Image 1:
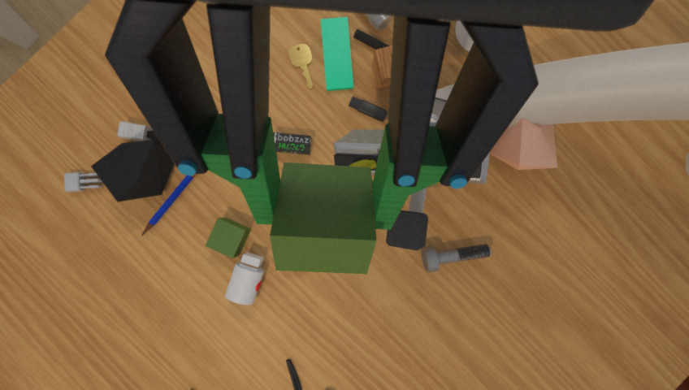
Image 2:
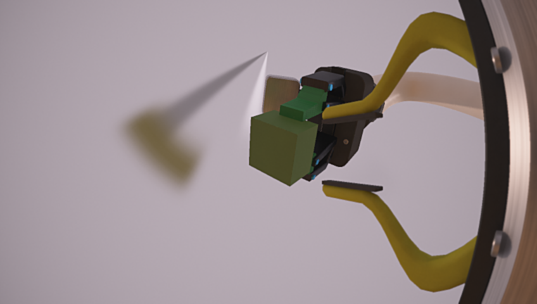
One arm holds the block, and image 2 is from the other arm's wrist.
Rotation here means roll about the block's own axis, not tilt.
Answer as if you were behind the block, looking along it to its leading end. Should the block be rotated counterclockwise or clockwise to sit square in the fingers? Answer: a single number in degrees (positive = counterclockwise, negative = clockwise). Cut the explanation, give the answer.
0
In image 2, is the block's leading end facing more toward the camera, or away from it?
toward
